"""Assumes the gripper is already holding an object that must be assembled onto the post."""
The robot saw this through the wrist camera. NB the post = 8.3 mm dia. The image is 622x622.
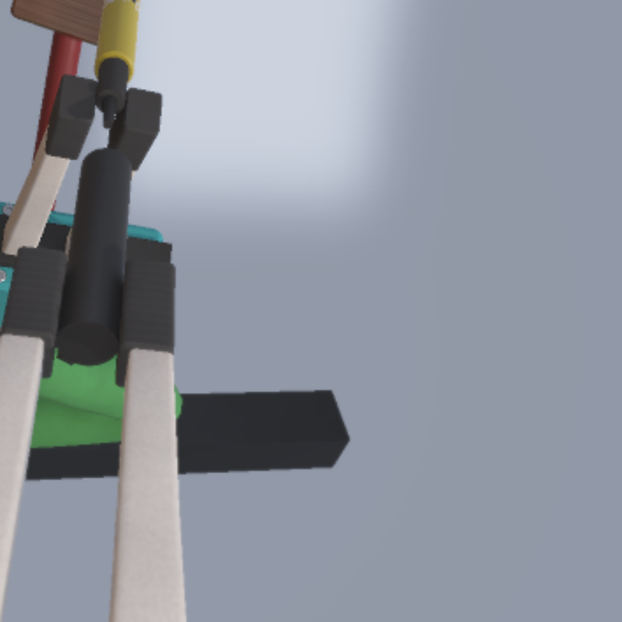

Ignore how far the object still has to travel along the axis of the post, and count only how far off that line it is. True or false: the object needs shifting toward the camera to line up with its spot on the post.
False

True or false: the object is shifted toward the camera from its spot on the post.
True

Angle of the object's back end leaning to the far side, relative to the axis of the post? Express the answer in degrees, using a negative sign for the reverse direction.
0

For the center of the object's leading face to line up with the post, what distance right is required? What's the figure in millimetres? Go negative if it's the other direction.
-1.0

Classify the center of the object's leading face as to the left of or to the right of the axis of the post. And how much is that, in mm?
1.0 mm right

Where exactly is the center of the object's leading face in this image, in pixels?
(106, 169)

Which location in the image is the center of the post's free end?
(107, 124)

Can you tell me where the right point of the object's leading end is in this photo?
(131, 172)

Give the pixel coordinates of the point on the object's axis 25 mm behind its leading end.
(98, 237)

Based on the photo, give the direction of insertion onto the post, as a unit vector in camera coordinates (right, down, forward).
[0.07, -0.72, 0.69]

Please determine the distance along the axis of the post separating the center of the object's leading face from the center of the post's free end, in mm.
21.8

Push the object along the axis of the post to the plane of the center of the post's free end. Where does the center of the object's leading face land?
(112, 118)
